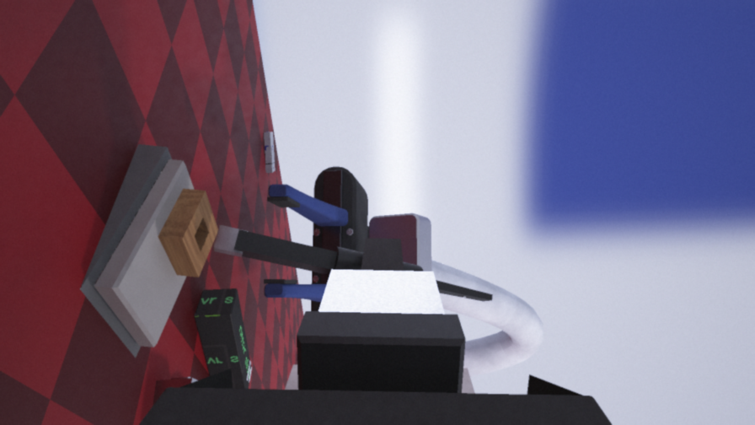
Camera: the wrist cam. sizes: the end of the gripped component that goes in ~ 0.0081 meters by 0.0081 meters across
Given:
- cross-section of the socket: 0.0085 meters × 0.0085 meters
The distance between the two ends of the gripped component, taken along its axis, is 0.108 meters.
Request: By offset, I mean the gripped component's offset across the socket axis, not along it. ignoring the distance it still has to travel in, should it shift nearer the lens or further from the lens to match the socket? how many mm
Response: nearer the lens, 1 mm
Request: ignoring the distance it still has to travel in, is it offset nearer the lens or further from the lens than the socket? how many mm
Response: further from the lens, 1 mm
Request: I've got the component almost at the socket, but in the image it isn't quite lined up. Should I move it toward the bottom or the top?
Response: top
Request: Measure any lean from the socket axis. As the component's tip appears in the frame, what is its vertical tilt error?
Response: Tip tilted up
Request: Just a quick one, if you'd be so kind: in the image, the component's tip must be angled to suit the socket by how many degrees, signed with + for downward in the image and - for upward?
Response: +7°
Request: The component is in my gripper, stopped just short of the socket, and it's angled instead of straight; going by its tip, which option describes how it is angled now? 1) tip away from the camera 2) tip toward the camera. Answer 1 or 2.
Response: 2
